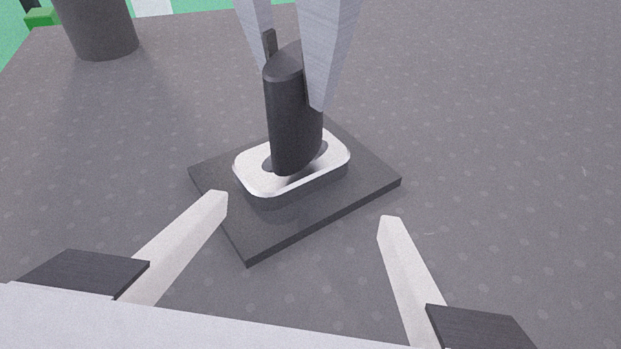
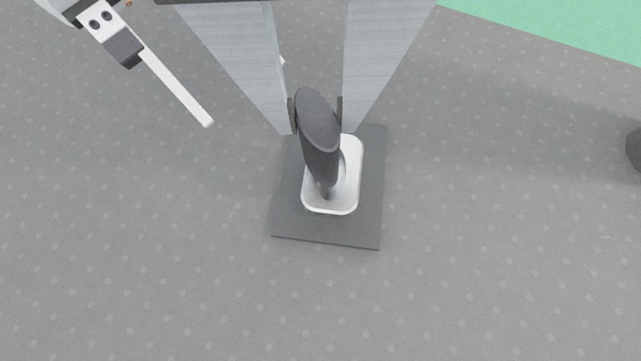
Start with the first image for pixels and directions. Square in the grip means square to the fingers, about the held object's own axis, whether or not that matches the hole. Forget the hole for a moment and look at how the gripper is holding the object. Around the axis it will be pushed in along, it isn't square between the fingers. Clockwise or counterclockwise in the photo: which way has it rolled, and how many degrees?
counterclockwise, 22 degrees
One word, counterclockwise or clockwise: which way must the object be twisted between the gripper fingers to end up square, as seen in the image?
clockwise
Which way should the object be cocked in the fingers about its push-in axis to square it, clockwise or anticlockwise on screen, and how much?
clockwise, 22°
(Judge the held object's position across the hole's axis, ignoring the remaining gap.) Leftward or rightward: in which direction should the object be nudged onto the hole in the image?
Leftward
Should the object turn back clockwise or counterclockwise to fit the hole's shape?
clockwise
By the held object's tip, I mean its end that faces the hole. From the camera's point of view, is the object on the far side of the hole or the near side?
The near side
